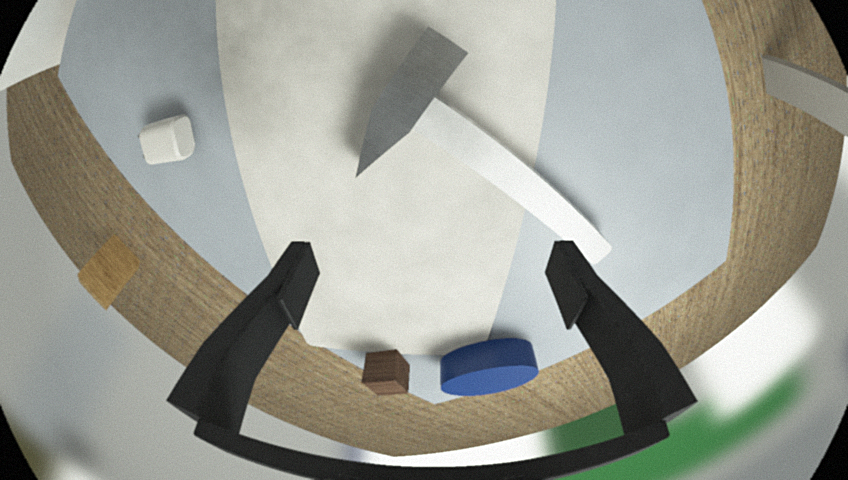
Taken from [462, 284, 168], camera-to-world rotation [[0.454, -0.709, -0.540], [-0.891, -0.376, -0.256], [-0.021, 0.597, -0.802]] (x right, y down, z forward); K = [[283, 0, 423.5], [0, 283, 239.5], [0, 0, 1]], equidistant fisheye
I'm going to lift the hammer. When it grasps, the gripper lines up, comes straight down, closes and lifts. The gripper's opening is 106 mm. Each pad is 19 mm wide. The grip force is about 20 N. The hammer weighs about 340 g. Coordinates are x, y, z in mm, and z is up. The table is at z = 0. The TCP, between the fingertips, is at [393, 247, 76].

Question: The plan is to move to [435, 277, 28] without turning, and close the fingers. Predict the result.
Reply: The fingers miss it, and close on air.
